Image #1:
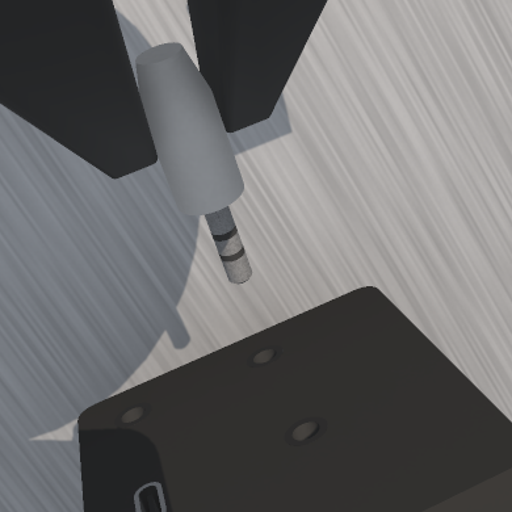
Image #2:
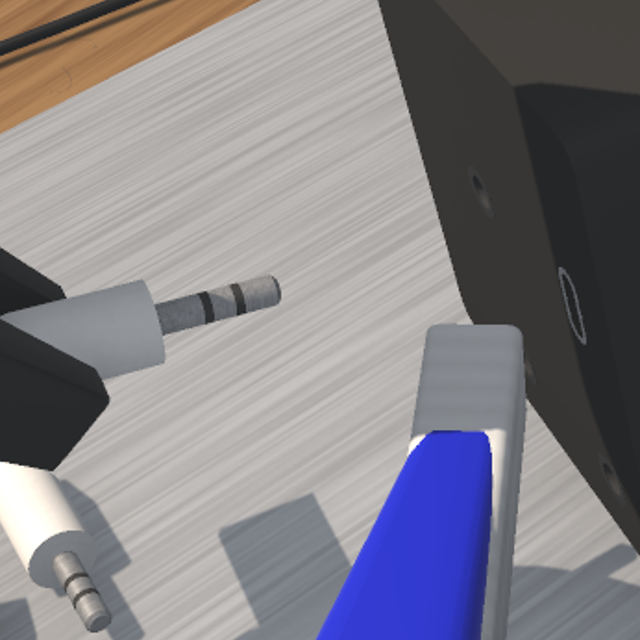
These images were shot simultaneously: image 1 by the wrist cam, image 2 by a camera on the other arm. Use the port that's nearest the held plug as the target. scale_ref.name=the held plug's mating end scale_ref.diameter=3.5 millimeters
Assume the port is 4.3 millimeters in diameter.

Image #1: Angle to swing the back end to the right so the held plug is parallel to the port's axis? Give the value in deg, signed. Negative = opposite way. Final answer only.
-1

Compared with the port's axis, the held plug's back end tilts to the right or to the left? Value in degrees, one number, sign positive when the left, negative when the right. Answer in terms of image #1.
-1

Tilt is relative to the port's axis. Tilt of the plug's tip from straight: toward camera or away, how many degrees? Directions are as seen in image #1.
Away, 12°

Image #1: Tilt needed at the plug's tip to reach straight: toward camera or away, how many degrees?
Toward, 12°

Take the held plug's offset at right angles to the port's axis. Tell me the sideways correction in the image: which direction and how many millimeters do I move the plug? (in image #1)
Right, 1 mm

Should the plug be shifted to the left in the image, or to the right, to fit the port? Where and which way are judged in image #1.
It should be shifted to the right.
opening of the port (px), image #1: (306, 431)
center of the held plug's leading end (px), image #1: (241, 278)
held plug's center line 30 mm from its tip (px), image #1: (172, 90)
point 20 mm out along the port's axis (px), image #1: (260, 311)
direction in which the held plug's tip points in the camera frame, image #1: [0.28, 0.87, 0.42]
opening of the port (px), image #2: (481, 192)
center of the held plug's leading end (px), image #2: (277, 288)
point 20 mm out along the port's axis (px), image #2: (321, 262)
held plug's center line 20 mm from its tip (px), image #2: (96, 336)
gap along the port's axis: 26 mm
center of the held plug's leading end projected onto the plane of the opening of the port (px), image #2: (484, 198)
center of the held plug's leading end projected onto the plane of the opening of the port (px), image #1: (300, 432)

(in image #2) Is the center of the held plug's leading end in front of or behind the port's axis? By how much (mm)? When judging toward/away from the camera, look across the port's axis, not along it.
0 mm
